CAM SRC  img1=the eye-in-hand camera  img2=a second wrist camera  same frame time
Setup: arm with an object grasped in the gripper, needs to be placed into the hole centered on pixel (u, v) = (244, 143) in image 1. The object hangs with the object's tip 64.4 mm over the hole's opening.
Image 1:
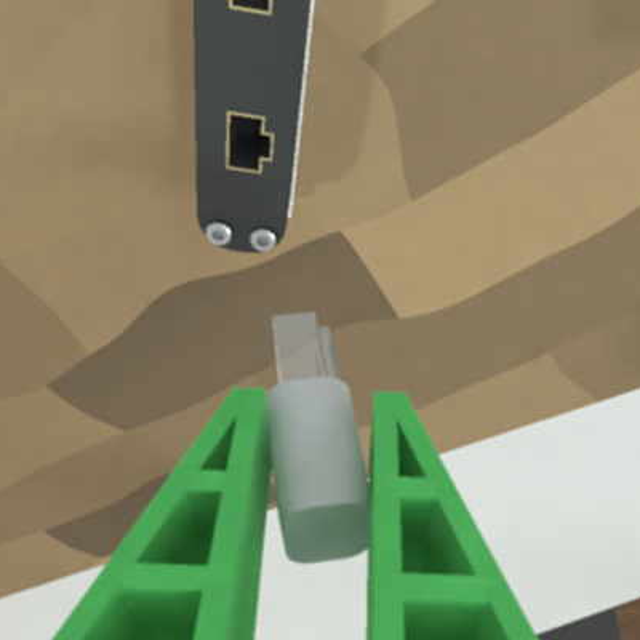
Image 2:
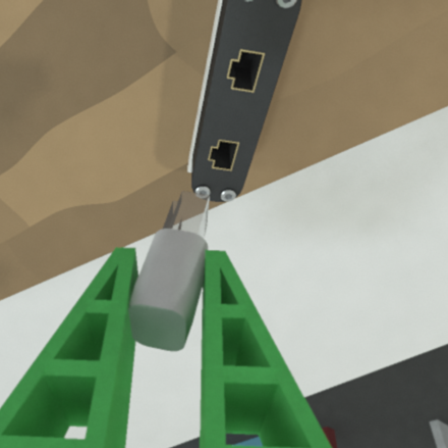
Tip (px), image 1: (295, 340)
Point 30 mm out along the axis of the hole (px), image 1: (226, 224)
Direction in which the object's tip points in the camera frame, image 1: [-0.15, -0.81, 0.57]
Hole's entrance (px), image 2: (247, 71)
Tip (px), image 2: (195, 211)
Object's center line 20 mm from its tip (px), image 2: (176, 270)
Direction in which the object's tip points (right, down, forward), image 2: [0.23, -0.76, 0.60]
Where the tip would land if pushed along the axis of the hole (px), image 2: (198, 78)
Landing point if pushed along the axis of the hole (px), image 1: (316, 132)

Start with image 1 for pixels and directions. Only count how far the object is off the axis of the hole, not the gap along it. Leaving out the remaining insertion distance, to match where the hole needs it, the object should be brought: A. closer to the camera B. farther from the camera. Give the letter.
B

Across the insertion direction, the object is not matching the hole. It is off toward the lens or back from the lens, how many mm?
Toward the lens, 6 mm.

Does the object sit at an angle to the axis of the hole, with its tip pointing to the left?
Yes

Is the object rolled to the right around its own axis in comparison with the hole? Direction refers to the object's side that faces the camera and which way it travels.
No

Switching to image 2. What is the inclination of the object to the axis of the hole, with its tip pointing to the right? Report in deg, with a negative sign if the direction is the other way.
11

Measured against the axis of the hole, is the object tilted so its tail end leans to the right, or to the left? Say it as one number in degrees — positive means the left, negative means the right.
11
